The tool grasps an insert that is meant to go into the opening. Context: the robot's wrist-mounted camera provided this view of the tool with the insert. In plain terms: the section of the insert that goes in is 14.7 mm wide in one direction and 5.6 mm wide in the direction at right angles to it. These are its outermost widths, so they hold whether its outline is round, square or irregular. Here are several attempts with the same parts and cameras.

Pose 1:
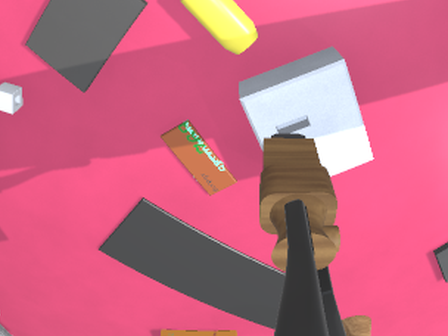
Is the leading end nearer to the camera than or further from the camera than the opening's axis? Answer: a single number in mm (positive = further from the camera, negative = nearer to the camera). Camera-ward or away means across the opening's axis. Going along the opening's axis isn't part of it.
0.2
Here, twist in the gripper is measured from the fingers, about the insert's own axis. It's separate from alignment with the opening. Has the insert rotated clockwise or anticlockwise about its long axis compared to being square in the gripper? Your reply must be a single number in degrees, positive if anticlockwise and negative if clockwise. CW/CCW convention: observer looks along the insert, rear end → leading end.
-22
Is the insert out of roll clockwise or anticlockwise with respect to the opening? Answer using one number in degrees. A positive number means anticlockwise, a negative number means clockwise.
-22
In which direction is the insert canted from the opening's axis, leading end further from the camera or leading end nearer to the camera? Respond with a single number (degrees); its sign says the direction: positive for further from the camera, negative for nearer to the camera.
2

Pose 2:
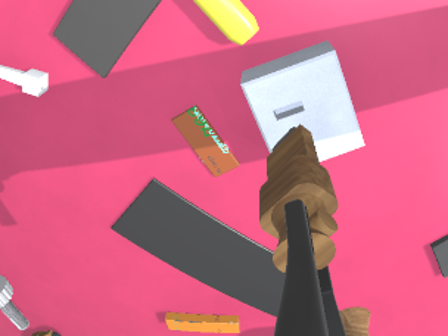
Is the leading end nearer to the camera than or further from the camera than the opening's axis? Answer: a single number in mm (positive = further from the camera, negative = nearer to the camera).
0.3
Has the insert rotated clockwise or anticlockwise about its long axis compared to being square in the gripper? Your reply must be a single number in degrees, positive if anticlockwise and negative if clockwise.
29
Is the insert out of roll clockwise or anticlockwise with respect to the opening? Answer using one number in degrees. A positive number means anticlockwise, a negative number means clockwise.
29
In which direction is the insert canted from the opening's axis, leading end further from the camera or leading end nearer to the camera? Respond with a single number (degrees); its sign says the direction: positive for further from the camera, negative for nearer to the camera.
0

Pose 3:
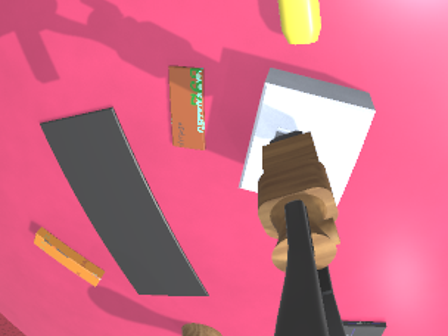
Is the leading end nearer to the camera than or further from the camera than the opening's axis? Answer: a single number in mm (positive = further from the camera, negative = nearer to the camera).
-0.4
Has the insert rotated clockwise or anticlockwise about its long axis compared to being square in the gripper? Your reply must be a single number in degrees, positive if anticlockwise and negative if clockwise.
-2
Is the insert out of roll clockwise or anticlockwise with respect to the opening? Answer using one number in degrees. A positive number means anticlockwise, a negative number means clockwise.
32
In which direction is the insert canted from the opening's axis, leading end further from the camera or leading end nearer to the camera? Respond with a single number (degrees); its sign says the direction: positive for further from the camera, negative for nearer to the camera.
1

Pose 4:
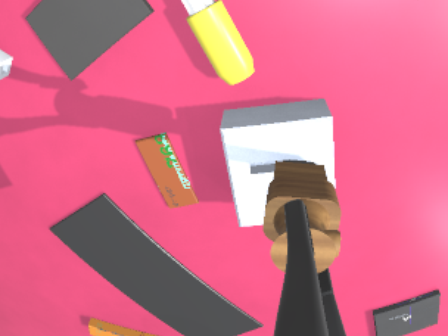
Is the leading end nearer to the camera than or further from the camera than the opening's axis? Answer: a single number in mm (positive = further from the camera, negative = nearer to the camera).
-0.8
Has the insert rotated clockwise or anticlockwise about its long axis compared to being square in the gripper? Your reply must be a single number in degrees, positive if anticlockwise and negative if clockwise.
-25
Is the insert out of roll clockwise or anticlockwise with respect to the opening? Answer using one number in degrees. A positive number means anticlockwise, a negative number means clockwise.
-12
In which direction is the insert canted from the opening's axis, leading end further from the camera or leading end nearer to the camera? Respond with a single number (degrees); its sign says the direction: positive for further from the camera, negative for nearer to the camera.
12
